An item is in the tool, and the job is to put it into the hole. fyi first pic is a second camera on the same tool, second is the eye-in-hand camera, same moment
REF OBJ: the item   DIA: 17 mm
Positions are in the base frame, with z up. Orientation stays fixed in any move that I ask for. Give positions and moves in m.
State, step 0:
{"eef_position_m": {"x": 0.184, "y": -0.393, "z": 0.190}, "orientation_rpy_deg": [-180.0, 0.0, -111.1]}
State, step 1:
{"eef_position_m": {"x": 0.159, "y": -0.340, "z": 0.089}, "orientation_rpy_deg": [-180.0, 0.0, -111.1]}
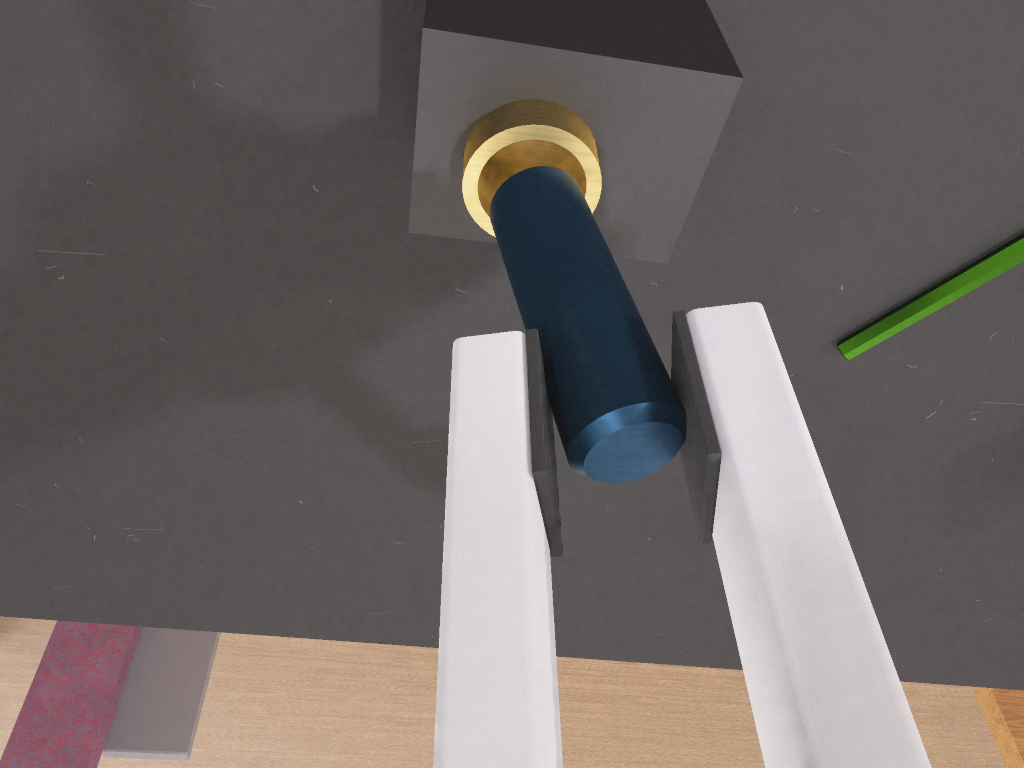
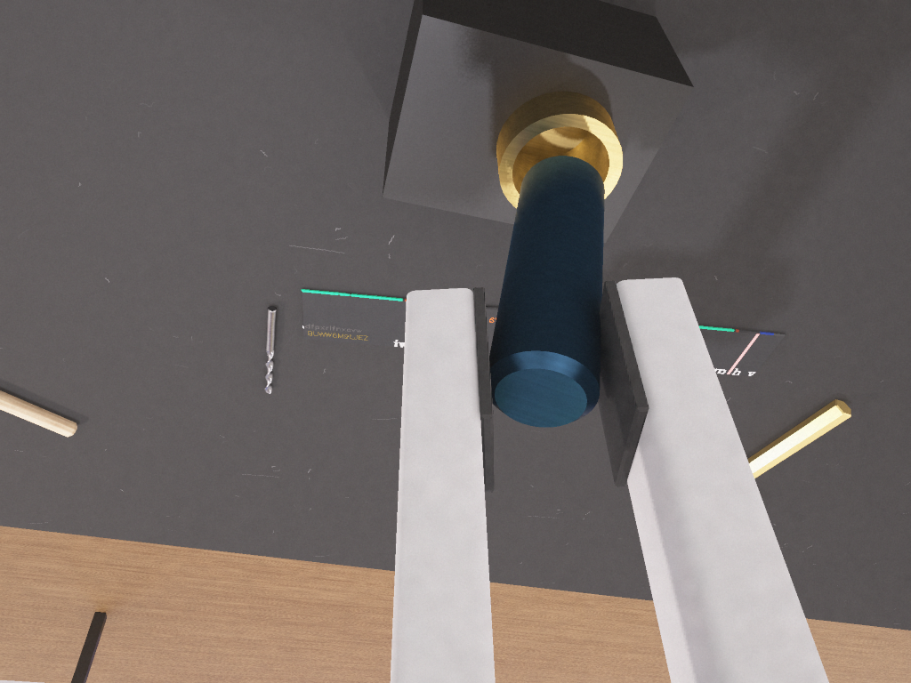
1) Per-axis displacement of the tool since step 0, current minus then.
{"x": -0.025, "y": 0.053, "z": -0.101}

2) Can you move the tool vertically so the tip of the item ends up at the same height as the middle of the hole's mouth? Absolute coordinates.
{"x": 0.159, "y": -0.340, "z": 0.084}
